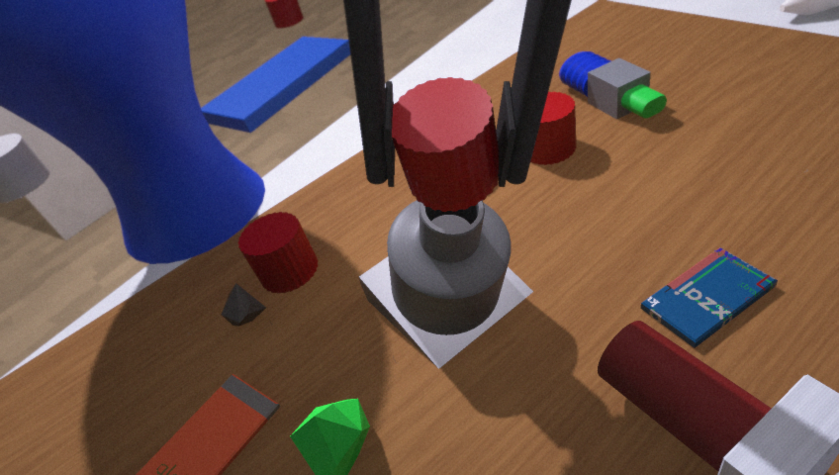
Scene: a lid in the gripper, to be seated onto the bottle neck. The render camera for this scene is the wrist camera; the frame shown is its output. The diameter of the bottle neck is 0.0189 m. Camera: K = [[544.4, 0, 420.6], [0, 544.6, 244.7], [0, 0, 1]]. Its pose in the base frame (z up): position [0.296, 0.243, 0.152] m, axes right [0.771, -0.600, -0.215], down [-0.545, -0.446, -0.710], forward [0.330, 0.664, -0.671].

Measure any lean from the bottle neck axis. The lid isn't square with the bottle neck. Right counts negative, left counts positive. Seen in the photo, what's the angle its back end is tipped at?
12°
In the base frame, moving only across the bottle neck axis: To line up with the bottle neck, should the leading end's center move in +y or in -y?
-y
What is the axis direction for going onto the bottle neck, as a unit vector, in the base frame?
[0.00, 0.34, -0.94]
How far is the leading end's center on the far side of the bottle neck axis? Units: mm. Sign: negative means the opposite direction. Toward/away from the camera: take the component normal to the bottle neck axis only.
3.4
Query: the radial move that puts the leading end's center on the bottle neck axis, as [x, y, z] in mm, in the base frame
[-2.2, -2.4, -0.9]
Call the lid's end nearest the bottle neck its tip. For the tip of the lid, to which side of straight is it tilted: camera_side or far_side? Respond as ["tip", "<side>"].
["tip", "camera_side"]
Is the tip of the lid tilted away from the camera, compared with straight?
No
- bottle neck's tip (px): (452,207)
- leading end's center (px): (454,174)
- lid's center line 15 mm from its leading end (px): (444,135)
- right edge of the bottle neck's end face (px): (484,210)
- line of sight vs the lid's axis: 42°
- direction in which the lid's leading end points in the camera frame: [0.21, 0.55, 0.81]
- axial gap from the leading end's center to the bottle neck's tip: 11.1 mm
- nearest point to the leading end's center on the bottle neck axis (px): (454,184)
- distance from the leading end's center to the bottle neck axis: 3.4 mm
